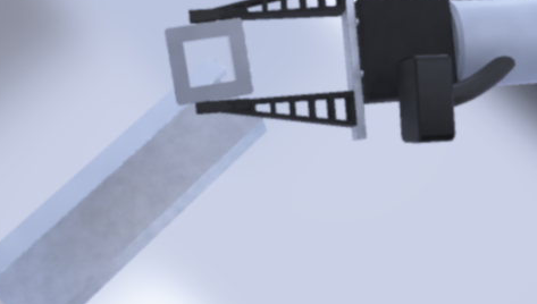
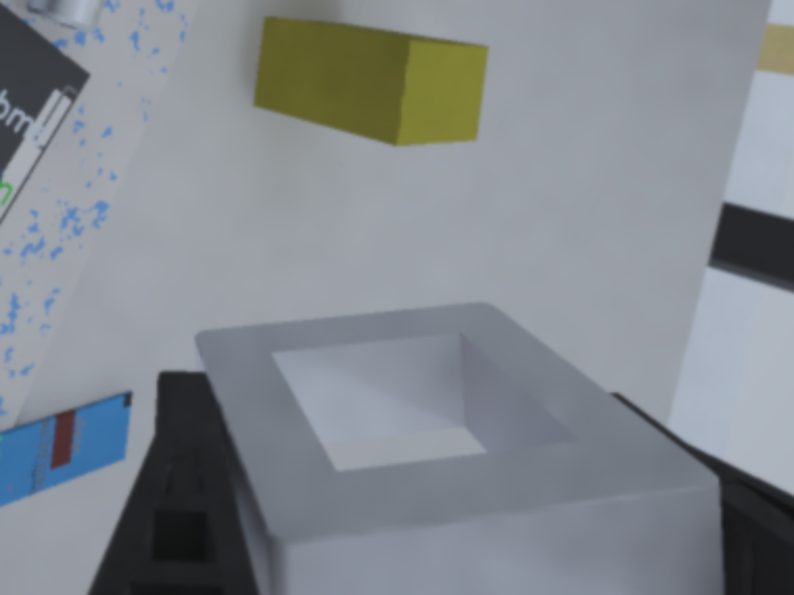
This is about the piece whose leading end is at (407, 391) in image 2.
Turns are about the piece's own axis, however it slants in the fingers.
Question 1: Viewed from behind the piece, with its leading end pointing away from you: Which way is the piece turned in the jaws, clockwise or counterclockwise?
Clockwise

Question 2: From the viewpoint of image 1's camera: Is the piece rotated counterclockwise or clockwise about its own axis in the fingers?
Counterclockwise

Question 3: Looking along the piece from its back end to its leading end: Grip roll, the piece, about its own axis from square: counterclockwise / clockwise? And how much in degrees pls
6° clockwise

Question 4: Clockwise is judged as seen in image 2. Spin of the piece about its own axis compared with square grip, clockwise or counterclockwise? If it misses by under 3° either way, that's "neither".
Counterclockwise
